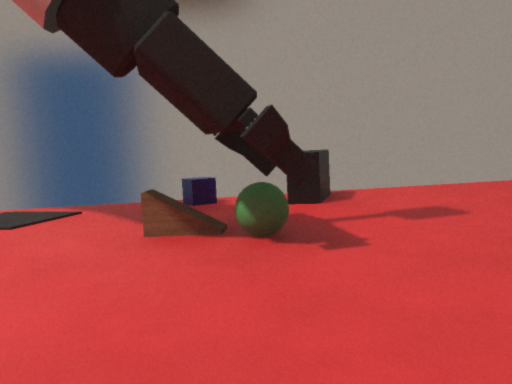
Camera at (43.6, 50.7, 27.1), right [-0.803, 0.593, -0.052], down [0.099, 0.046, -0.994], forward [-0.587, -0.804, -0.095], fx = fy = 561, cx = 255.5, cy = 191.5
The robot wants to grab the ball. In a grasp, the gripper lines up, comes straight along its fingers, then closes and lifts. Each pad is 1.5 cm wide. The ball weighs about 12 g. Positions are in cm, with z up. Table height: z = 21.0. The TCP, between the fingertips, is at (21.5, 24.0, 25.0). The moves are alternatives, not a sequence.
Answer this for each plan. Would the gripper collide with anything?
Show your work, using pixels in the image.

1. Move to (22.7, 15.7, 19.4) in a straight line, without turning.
Path of the gripper's tip: (288, 171) to (206, 246)
Height above the table: 4.0 cm to -1.6 cm
After 4.0 cm, a finger hits the ball at (264, 211).
Answer: Yes.

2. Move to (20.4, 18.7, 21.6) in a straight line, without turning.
Path of the gripper's tip: (288, 171) to (255, 216)
Height above the table: 4.0 cm to 0.6 cm
After 3.5 cm, a finger hits the ball at (271, 210).
Answer: Yes.
